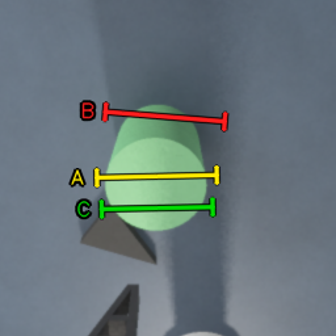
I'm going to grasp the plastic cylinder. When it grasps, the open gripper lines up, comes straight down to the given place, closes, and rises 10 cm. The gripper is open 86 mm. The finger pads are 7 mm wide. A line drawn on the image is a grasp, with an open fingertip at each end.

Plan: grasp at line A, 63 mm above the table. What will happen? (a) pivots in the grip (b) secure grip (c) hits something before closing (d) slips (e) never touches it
b
